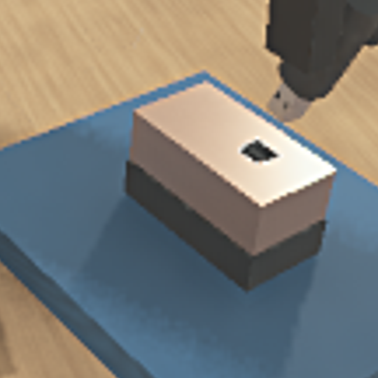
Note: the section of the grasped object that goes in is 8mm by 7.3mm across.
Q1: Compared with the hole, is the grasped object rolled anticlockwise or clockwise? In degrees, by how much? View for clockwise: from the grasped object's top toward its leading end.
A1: Can't tell exactly from this view: somewhere between 24° clockwise and 24° anticlockwise. A closer look or another angle would help.

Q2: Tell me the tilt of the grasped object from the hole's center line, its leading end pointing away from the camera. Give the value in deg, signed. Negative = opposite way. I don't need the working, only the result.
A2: +11

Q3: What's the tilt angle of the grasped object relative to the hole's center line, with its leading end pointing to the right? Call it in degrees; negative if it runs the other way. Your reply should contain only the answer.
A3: -18

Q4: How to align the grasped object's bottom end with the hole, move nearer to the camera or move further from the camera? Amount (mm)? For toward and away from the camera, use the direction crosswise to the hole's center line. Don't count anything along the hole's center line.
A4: 3 mm further

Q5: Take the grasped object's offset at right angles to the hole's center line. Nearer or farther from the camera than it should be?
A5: nearer

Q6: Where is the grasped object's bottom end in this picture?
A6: (281, 110)

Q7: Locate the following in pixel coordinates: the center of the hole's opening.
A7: (258, 152)

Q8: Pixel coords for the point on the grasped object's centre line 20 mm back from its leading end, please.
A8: (317, 58)

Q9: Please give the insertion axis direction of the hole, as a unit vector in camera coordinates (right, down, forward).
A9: [-0.07, 0.80, 0.60]

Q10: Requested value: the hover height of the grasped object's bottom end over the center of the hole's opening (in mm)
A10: 16

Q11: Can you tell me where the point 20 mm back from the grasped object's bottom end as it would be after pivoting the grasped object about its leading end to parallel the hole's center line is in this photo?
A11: (294, 42)

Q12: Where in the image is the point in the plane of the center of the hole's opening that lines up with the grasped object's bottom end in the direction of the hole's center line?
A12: (272, 161)

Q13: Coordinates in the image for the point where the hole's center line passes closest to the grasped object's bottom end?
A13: (267, 101)
